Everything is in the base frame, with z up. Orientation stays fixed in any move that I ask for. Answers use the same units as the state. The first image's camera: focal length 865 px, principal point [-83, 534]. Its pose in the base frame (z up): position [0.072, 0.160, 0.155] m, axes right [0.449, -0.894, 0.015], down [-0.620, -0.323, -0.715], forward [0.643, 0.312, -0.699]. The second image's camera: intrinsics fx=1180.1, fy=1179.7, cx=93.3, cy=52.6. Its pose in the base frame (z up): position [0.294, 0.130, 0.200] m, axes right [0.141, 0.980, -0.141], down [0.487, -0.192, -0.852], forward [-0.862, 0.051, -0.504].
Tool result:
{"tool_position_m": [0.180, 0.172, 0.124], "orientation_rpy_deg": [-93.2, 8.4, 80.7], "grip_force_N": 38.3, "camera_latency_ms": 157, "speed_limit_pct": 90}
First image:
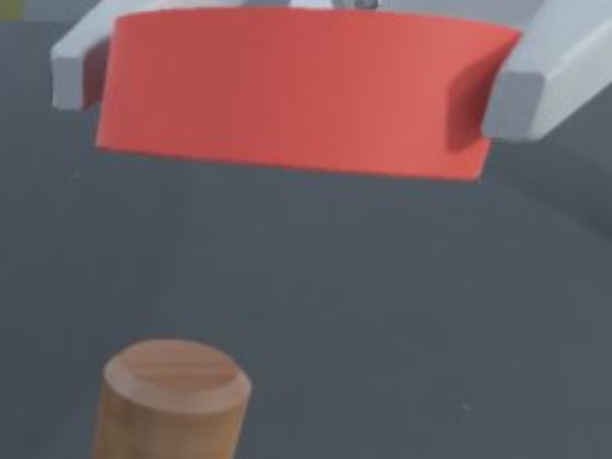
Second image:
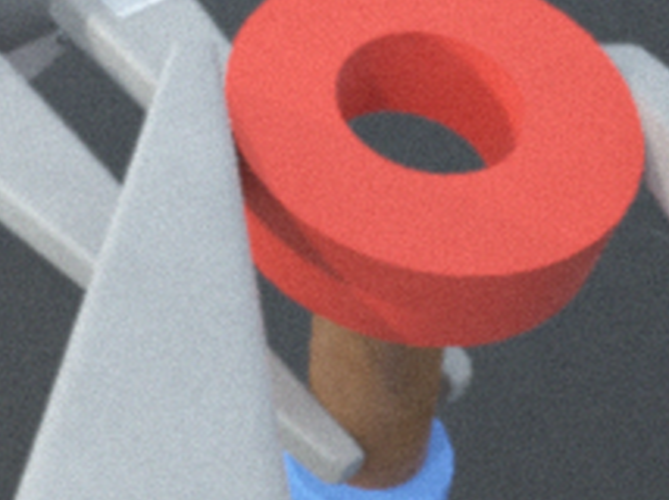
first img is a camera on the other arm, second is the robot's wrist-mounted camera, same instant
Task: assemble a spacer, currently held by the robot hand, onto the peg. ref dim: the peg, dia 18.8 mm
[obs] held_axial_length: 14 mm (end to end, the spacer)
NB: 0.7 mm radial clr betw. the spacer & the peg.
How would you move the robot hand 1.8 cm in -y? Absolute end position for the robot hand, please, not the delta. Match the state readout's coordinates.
[0.180, 0.154, 0.124]
